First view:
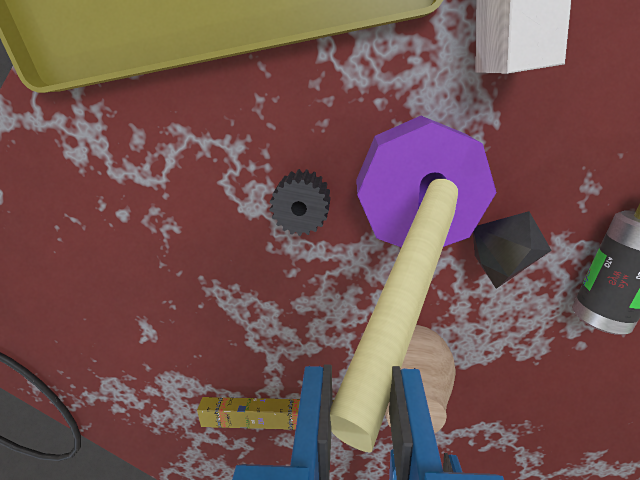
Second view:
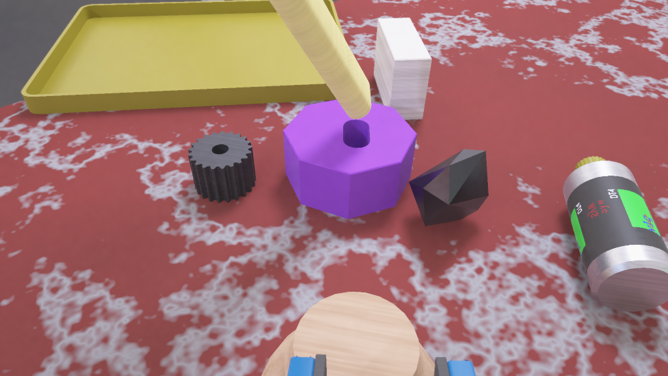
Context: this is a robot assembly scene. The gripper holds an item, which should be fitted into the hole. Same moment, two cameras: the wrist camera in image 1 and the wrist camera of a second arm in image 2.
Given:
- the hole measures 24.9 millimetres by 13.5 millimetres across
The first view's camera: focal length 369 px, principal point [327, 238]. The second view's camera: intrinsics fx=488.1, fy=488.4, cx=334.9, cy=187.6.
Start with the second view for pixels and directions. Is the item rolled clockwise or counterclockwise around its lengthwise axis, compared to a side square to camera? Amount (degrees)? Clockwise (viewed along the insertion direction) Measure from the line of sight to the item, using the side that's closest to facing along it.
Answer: Clockwise, 22 deg
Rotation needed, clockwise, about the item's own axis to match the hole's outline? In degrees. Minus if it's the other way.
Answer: -1
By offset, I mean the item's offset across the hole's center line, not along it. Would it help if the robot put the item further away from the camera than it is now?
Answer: No
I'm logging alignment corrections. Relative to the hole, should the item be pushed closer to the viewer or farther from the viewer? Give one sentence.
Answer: It should be pushed closer to the viewer.
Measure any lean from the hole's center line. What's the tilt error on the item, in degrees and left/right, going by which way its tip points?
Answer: 22° right
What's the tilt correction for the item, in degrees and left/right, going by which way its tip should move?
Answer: 22° left
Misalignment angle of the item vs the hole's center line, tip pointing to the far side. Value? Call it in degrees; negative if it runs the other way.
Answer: +24
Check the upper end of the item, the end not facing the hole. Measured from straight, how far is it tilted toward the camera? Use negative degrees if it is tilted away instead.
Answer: 24°
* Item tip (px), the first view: [441, 200]
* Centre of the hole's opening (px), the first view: [432, 196]
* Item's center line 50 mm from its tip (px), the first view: [408, 285]
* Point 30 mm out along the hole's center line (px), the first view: [447, 219]
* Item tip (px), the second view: [358, 98]
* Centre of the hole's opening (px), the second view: [356, 133]
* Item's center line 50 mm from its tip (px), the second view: [314, 28]
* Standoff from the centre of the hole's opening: 18 mm
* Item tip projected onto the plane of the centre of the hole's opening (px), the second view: [356, 128]
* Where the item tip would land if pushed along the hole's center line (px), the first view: [433, 189]
